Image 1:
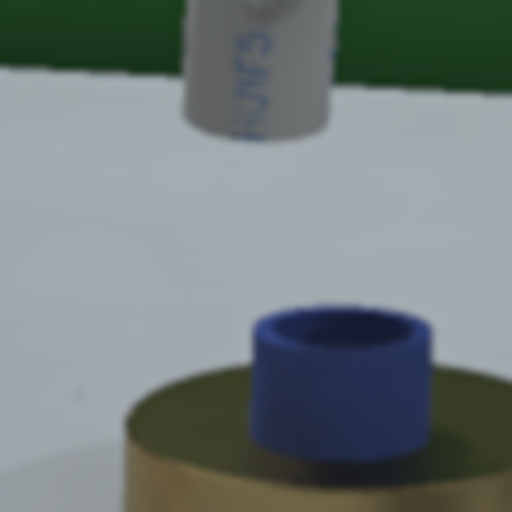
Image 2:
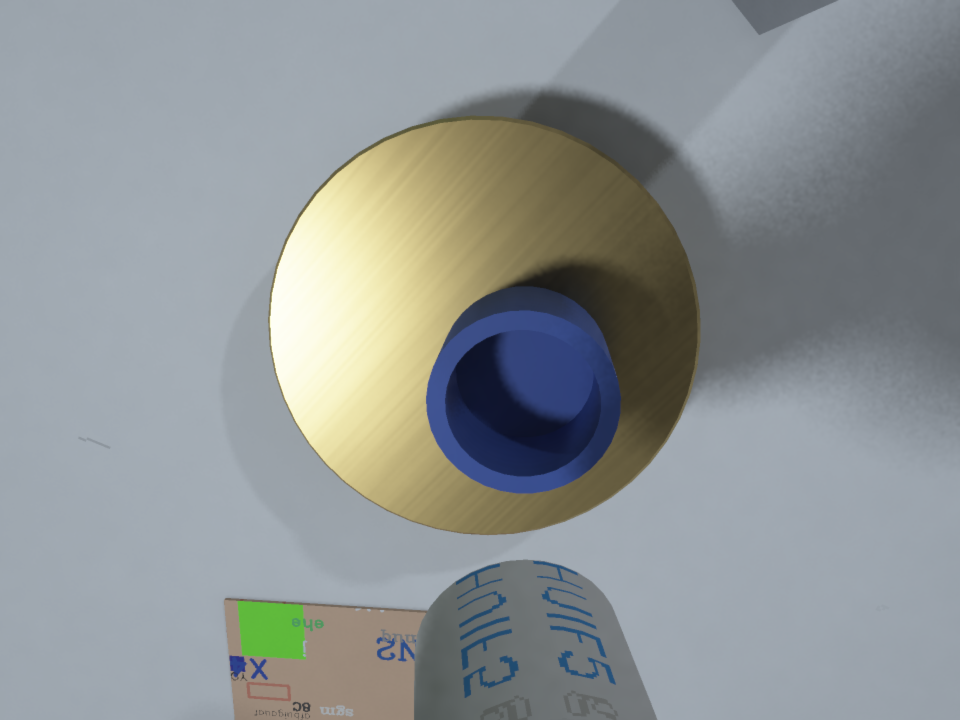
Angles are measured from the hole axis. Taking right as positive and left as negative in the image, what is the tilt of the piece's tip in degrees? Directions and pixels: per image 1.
-2°
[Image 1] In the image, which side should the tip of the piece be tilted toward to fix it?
Right
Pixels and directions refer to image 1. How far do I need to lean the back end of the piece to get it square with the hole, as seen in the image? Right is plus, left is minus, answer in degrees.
-2°
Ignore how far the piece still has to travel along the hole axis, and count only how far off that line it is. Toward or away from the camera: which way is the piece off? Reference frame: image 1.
Toward the camera
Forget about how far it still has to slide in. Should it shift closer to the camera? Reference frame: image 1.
No
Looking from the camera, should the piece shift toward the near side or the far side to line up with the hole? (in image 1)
Far side
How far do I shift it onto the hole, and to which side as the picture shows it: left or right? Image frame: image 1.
17 mm to the right
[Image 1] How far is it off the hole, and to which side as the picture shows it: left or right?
17 mm to the left
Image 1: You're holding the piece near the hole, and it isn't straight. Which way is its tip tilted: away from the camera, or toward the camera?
away
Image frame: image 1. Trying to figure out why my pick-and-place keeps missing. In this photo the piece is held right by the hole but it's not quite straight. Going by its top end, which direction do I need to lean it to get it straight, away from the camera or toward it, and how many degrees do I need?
Away from the camera, 8°
